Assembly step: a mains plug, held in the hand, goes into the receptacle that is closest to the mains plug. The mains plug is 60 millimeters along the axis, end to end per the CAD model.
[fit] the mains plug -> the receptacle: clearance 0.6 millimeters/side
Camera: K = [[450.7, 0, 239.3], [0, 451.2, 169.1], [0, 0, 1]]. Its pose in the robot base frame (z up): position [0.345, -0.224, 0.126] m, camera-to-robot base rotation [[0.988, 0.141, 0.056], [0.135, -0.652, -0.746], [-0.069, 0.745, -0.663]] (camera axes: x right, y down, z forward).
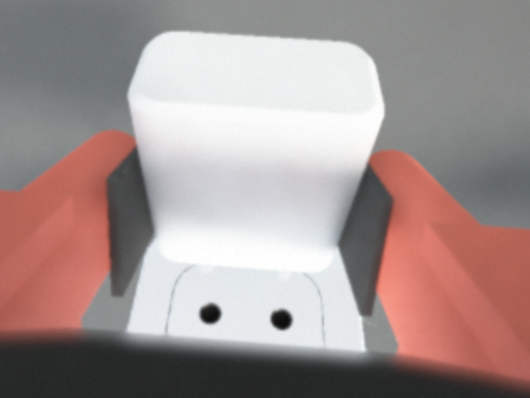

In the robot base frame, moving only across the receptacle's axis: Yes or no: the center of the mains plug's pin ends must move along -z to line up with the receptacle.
no

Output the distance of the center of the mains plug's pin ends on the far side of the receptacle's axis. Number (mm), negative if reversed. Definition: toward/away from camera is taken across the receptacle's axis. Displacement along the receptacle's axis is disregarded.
+5.1

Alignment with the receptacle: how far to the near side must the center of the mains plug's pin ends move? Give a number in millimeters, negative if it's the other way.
+5.1

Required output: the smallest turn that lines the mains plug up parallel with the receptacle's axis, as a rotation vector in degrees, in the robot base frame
[0, 0, 0]

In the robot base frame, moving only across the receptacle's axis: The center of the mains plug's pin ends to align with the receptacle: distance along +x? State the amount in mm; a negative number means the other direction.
+1.6

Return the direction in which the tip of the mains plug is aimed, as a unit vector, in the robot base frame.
[0.11, -0.99, 0.00]

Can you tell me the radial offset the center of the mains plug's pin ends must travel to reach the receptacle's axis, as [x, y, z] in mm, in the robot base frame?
[1.6, 0.2, 5.1]

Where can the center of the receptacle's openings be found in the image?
(245, 316)

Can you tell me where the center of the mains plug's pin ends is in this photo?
(243, 270)

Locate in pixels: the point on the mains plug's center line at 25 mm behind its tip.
(247, 209)

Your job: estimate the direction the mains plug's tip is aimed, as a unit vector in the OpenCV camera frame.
[-0.03, 0.66, 0.75]

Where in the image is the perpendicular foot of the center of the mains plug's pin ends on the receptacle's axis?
(248, 289)

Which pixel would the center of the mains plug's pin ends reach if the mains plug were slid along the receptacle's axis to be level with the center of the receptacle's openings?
(241, 297)
